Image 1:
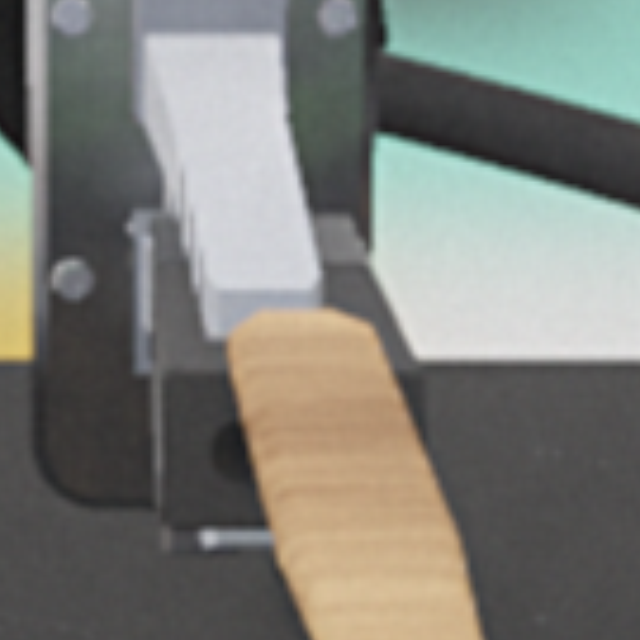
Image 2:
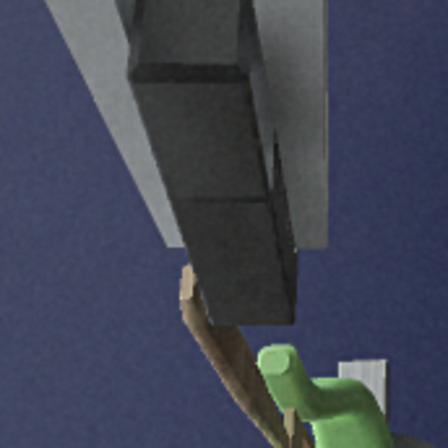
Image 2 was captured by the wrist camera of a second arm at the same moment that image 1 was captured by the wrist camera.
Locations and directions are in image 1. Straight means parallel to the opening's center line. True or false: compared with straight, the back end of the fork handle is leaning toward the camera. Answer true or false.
false
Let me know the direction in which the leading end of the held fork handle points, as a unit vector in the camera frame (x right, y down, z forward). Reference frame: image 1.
[-0.04, -0.33, 0.94]
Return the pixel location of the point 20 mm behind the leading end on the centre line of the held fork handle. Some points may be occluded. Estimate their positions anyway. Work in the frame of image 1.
x=332, y=438
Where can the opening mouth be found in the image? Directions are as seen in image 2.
x=256, y=267
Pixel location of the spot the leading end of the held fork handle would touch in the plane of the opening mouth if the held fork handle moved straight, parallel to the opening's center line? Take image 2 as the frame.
x=180, y=263
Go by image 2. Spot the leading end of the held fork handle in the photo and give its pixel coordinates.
x=187, y=282
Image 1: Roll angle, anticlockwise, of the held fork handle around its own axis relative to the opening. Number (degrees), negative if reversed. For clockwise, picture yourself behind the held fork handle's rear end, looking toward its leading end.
0
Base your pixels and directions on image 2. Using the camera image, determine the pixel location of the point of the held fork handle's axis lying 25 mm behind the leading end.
x=229, y=352
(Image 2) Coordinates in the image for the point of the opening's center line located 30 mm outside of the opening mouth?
x=274, y=346
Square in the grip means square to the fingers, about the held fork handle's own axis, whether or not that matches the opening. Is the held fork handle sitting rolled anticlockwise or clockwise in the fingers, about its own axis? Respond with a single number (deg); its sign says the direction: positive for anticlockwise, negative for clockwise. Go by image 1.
0
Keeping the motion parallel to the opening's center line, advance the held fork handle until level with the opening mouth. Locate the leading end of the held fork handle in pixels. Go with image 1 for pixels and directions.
x=288, y=302
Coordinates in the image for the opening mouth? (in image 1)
x=293, y=451
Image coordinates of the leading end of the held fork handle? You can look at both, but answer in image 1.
x=294, y=323
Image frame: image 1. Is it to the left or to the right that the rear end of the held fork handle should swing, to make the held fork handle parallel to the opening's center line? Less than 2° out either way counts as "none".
none
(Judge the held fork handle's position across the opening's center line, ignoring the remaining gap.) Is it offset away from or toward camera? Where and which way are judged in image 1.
Toward
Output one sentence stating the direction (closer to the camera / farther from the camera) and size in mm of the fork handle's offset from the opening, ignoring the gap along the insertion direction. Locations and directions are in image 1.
The fork handle is 11 mm closer to the camera.
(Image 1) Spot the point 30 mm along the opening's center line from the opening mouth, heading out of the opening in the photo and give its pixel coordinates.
x=327, y=588
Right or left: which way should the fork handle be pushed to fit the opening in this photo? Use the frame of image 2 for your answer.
It should be pushed to the right.
